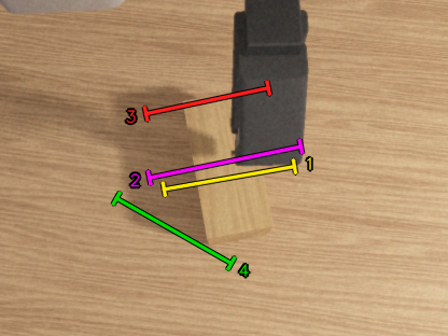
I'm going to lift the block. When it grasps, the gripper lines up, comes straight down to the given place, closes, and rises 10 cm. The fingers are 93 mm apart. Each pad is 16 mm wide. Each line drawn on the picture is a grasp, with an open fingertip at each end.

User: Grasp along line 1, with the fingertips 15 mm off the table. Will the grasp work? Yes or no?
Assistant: Yes
